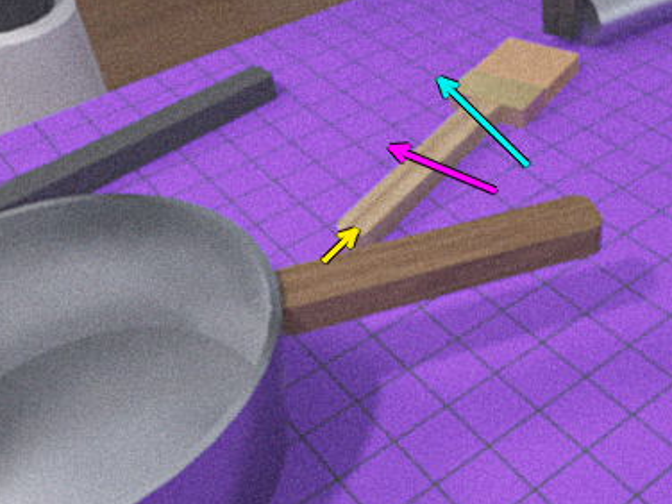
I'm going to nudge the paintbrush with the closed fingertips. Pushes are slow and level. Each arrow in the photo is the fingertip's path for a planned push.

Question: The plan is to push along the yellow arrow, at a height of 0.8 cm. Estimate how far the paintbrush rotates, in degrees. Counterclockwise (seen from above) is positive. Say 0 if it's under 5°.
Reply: 0
